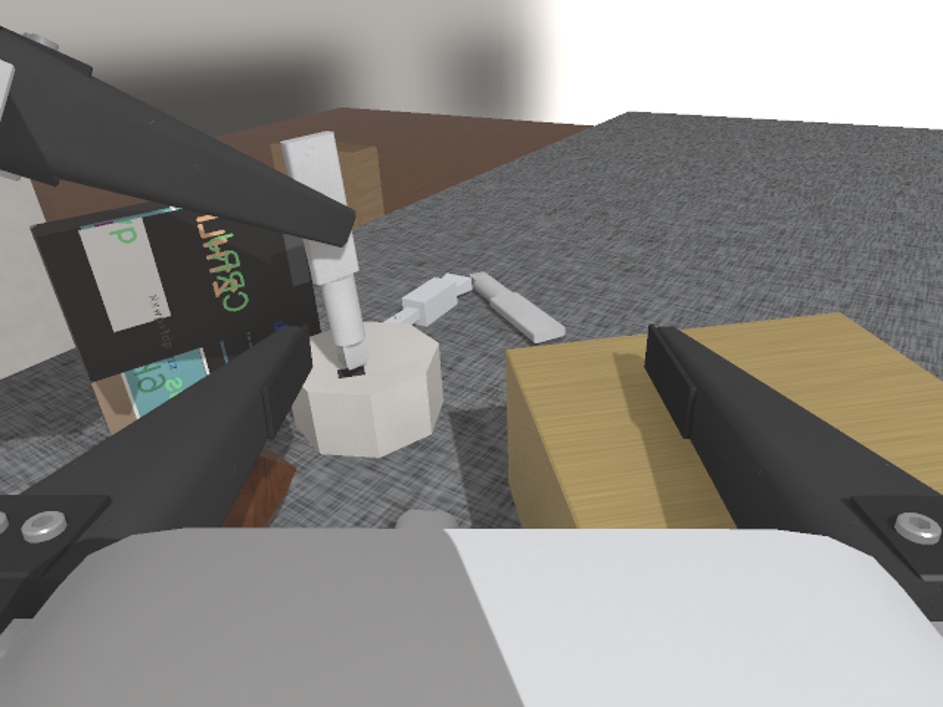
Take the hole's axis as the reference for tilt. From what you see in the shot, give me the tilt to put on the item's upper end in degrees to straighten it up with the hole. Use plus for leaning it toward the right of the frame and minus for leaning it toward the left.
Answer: 3°

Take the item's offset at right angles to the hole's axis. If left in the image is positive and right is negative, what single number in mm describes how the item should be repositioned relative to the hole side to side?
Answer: +2 mm

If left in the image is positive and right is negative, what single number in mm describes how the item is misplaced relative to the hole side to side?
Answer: -2 mm

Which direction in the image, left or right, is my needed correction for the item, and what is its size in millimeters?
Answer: Left, 2 mm

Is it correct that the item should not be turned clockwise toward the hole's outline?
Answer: No

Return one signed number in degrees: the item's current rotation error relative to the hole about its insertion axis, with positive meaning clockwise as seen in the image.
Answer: -27
